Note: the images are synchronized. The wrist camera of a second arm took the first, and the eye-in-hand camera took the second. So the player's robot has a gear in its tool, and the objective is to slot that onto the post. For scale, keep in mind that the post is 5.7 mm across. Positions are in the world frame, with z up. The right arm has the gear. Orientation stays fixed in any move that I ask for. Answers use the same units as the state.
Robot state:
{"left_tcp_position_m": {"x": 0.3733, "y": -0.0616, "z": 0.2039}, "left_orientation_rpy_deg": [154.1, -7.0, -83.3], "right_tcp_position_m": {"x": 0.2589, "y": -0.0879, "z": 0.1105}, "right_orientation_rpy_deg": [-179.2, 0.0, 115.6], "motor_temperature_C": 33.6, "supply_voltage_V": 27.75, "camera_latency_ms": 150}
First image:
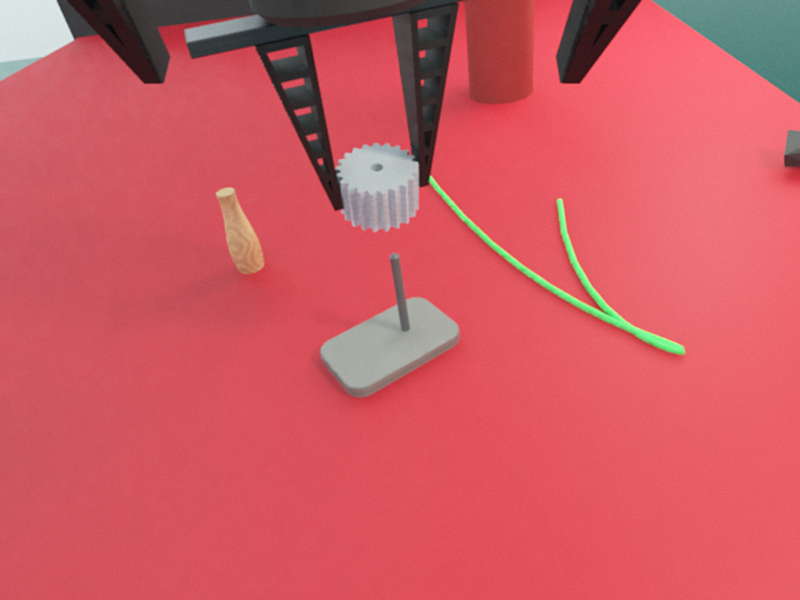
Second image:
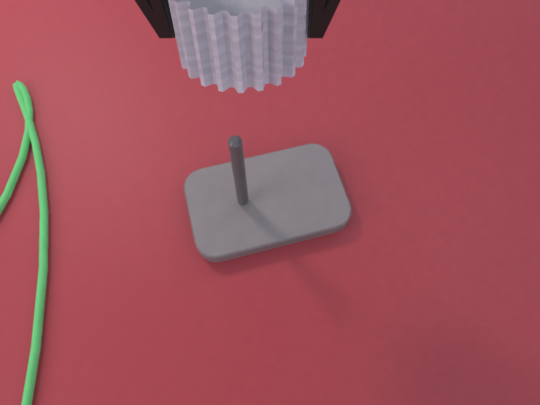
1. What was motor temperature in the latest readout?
33.6 C
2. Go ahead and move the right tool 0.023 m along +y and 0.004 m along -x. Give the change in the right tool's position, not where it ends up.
{"x": -0.0040, "y": 0.0230, "z": 0.0000}
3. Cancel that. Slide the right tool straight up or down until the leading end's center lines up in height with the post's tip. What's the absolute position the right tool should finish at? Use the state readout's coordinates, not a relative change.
{"x": 0.2589, "y": -0.0879, "z": 0.0733}
